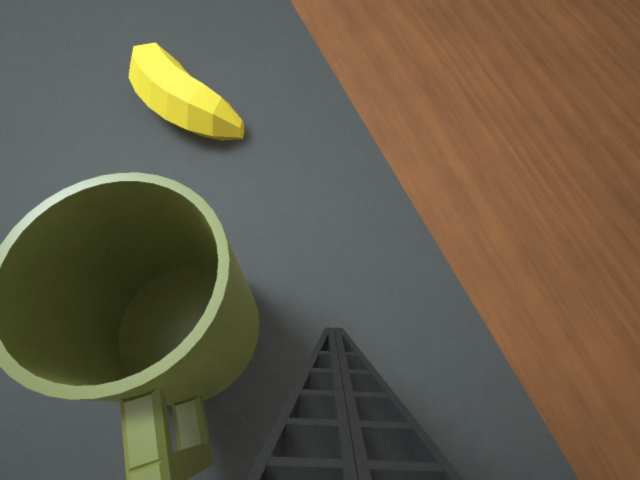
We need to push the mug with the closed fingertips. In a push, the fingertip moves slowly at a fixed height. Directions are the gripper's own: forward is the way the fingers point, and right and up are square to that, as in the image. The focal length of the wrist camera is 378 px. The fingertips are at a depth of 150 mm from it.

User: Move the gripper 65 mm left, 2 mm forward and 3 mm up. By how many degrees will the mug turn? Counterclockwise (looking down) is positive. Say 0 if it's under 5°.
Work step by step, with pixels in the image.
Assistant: The push goes from (333, 334) to (171, 317).
In the image, it goes mostly left.
The center of mass is at (165, 324). Projected to the push's height, it's at (154, 317).
The push's line passes through the center of mass.
Pushing left, through the center of mass, slides it with almost no turn.
Answer: 0
